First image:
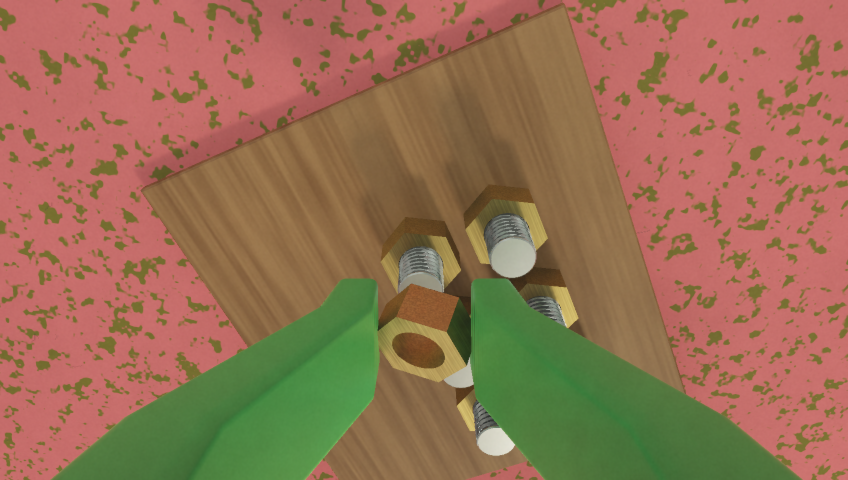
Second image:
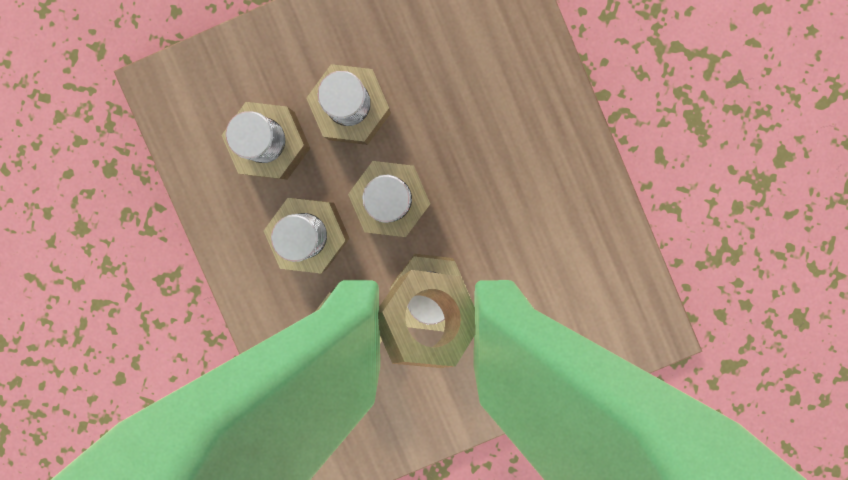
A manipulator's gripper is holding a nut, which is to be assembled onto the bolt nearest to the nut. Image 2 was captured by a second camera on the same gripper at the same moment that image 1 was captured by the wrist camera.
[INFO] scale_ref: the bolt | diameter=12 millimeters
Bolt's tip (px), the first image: [420, 292]
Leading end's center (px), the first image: [431, 316]
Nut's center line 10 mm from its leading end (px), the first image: [418, 350]
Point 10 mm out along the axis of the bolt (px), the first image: [420, 314]
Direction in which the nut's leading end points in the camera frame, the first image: [0.31, -0.65, 0.69]
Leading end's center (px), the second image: [419, 322]
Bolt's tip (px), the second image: [430, 301]
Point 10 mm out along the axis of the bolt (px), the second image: [430, 308]
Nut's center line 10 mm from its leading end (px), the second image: [433, 317]
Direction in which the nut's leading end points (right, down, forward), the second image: [-0.29, 0.23, 0.93]
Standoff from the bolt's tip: 14.4 mm
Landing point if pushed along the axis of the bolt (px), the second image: [419, 311]
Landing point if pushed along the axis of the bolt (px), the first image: [431, 283]

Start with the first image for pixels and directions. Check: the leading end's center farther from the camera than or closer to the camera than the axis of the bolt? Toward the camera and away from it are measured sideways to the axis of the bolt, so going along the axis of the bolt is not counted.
Closer

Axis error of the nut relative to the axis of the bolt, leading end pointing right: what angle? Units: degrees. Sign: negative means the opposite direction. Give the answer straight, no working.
18

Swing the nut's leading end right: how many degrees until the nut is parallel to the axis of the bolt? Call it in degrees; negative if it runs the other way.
-18

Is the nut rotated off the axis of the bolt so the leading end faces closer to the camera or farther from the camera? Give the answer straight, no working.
Closer

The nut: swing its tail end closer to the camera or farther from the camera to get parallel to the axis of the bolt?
Closer
